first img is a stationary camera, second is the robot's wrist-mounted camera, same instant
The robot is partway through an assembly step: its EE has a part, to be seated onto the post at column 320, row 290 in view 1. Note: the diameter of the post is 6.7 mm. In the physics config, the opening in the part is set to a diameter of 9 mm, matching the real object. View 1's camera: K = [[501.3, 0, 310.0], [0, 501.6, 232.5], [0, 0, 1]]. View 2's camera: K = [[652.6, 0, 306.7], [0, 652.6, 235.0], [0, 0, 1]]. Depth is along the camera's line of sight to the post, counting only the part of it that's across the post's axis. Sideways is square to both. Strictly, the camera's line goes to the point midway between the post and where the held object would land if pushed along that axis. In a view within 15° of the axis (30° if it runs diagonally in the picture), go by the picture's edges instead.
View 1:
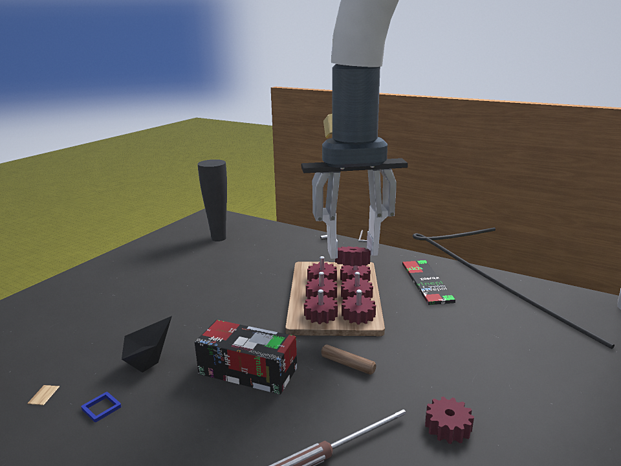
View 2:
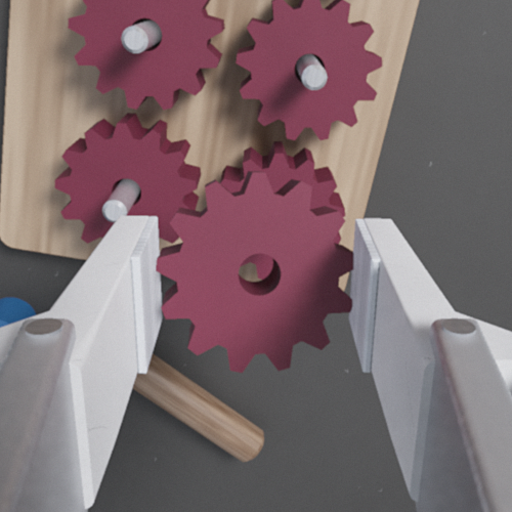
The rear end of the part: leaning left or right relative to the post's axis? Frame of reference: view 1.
Right
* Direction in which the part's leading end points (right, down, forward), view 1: [-0.03, 0.99, 0.14]
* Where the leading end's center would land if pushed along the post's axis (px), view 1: (351, 287)

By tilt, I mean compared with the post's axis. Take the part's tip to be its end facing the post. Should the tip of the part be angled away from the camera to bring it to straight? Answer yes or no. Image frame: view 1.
yes
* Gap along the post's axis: 34.8 mm
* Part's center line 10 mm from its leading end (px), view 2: (257, 269)
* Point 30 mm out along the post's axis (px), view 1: (320, 268)
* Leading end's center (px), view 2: (254, 262)
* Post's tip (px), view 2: (113, 212)
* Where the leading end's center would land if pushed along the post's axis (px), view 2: (255, 213)
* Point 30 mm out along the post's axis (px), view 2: (87, 253)

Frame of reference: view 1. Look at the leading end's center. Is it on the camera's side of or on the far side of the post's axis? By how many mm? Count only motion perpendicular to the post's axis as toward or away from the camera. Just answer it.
7.4 mm to the far side

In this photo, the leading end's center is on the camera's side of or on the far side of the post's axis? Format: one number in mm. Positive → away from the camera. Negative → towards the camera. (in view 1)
7.4
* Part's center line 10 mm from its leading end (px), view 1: (352, 254)
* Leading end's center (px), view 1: (352, 262)
